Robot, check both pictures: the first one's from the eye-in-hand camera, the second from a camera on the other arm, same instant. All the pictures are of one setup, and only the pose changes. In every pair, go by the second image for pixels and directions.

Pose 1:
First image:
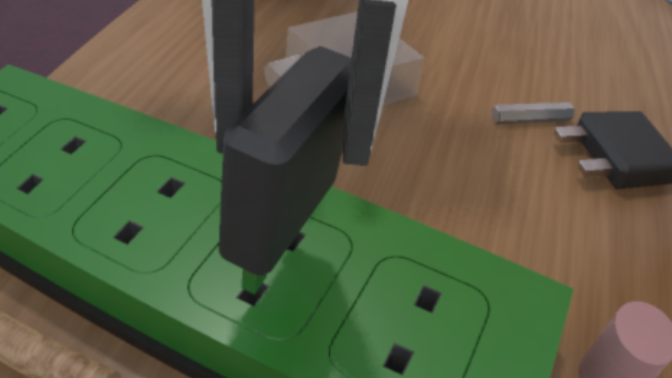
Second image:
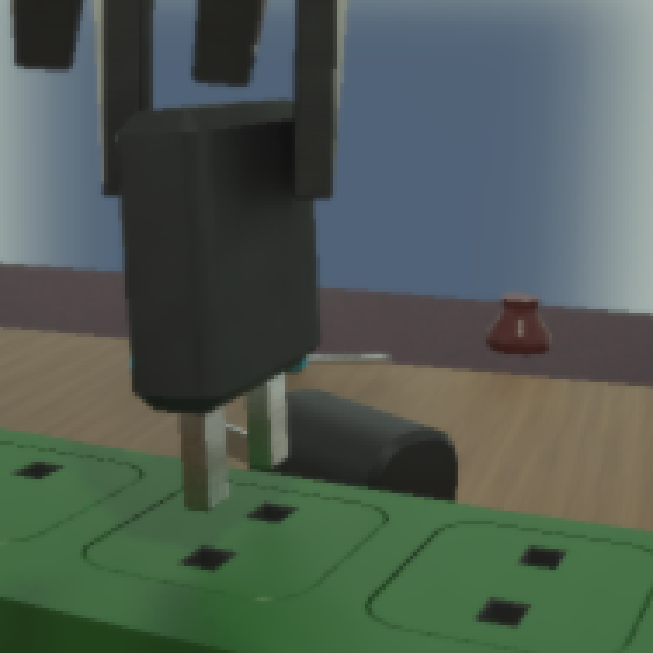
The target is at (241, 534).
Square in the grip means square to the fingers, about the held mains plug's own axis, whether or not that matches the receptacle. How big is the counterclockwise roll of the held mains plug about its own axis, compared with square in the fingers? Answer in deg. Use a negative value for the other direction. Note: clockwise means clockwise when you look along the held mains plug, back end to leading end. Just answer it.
-23
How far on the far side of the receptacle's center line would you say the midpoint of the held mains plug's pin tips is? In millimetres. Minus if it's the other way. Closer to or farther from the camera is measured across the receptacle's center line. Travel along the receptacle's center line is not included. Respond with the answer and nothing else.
2.5
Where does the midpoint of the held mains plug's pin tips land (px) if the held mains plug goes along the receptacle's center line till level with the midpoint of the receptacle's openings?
(238, 528)
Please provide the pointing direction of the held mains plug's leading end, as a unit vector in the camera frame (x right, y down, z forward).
[0.06, 0.98, 0.16]
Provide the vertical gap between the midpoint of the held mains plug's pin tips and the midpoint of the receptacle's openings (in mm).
7.1 mm

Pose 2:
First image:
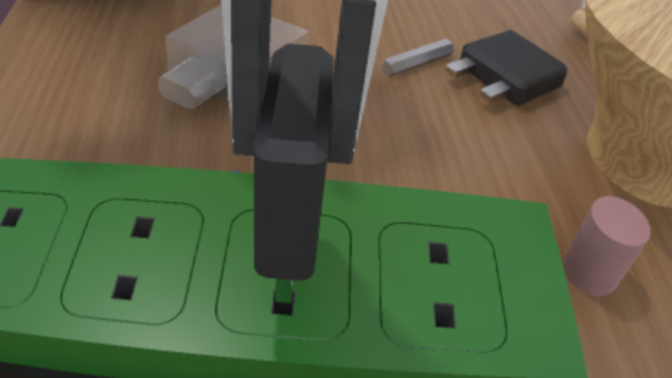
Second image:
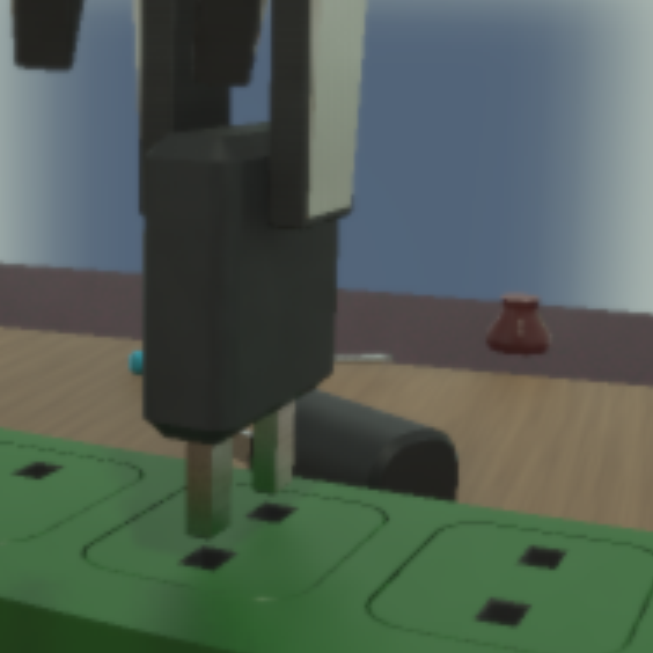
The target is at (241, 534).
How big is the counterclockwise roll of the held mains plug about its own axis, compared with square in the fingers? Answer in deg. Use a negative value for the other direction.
0
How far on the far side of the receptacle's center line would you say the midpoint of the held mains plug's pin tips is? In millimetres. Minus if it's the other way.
0.0
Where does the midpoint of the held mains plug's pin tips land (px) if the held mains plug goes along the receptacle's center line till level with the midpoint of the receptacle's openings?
(241, 534)
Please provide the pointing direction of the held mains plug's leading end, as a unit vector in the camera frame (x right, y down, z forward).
[-0.01, 0.98, 0.20]
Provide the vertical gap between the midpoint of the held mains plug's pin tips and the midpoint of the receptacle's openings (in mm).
3.9 mm

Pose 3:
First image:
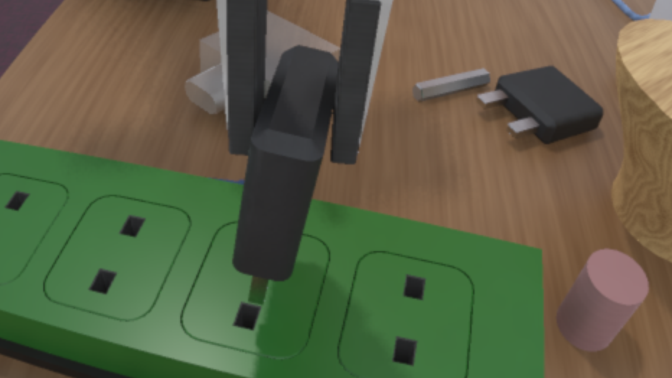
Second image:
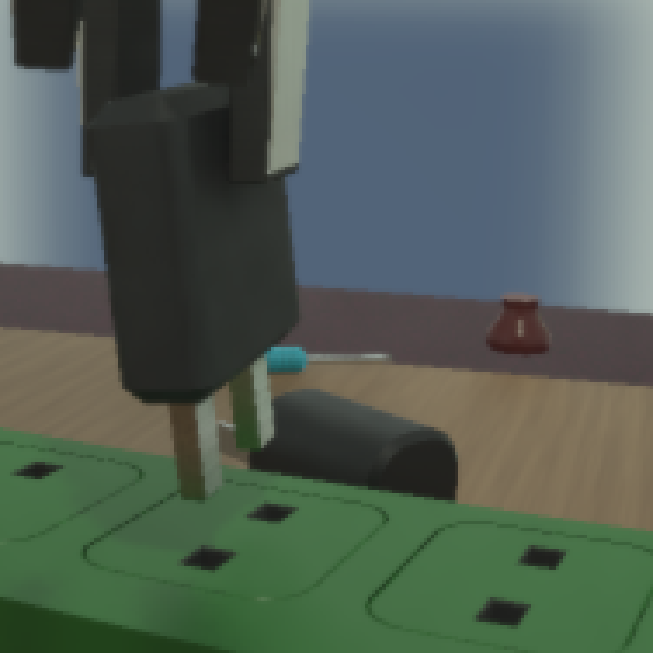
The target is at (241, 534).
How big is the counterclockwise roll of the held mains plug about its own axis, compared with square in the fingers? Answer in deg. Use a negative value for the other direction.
-5
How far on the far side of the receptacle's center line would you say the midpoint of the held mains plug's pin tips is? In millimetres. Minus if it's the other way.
0.9
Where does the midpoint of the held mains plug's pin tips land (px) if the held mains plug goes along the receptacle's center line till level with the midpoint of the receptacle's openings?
(229, 532)
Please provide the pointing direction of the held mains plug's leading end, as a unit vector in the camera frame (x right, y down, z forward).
[0.11, 0.97, 0.21]
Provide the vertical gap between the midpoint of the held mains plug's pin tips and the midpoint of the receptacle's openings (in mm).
10.0 mm

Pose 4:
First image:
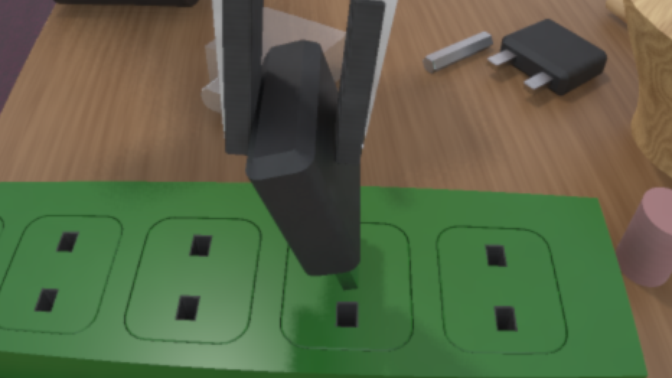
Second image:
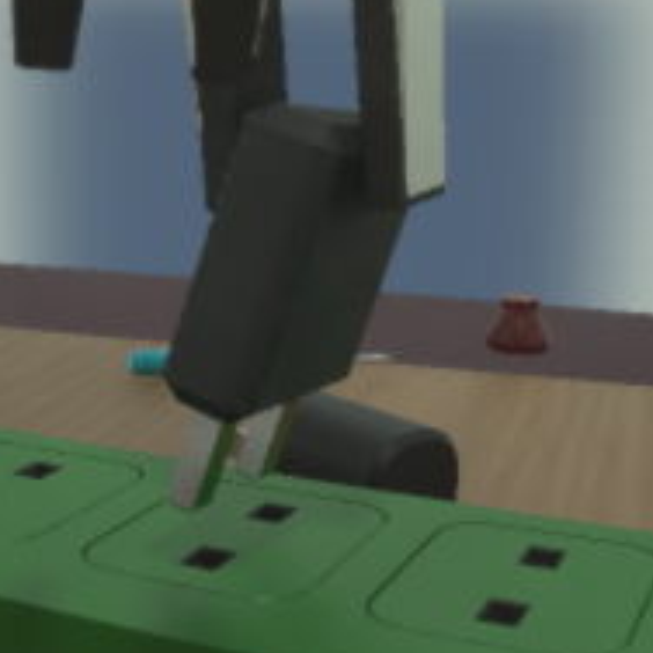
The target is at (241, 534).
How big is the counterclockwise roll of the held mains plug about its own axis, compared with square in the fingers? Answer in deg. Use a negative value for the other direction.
1
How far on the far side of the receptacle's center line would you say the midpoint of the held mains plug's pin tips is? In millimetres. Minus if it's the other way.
-4.6
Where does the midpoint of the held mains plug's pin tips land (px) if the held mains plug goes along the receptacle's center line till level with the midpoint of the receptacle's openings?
(220, 545)
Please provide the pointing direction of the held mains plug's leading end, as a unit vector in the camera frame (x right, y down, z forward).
[-0.31, 0.92, 0.24]
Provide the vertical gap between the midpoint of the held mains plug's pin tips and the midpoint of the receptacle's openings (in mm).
8.8 mm

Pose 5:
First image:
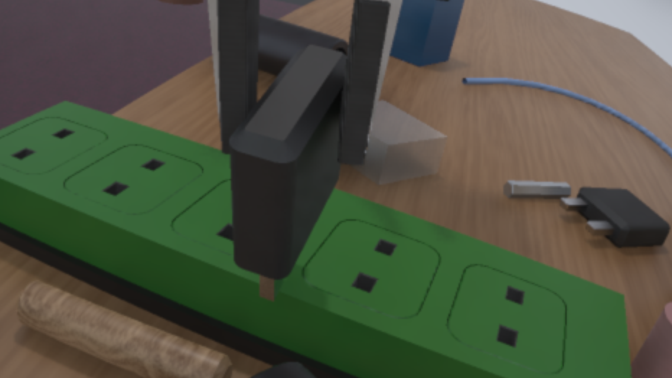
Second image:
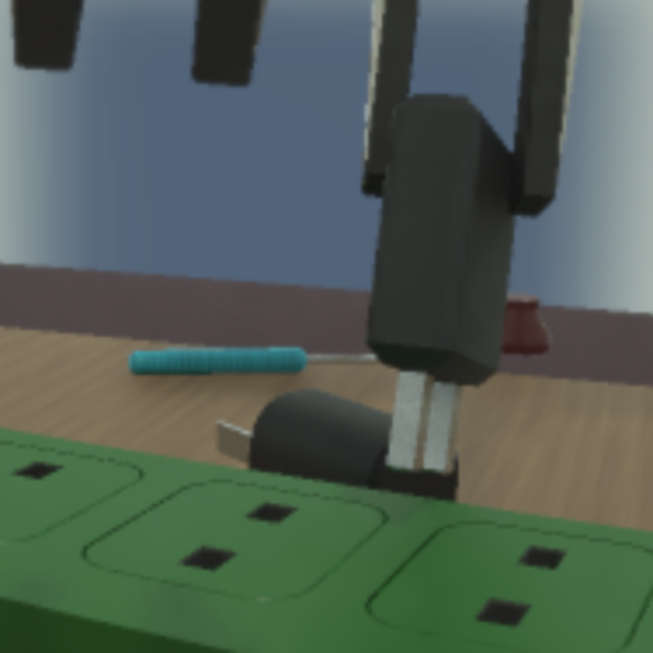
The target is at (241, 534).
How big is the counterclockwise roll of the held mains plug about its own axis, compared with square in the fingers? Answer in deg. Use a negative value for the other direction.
-17
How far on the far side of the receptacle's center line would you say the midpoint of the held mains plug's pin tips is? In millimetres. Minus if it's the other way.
14.6
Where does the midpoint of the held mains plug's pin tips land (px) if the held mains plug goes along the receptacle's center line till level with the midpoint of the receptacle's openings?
(418, 509)
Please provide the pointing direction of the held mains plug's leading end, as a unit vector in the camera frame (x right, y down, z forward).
[-0.14, 0.99, -0.07]
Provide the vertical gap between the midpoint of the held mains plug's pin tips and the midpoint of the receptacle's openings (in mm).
6.2 mm
